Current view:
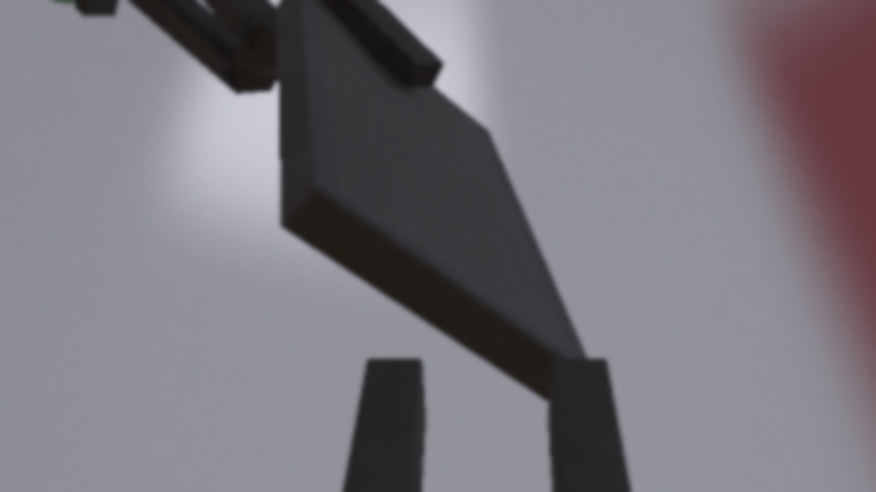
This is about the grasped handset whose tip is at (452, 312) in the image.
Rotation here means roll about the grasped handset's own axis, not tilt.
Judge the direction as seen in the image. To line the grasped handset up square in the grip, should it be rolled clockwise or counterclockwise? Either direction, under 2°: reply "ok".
counterclockwise
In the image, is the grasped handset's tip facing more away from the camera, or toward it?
toward
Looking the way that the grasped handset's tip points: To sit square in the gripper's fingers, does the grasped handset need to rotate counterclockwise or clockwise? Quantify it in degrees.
clockwise, 17°
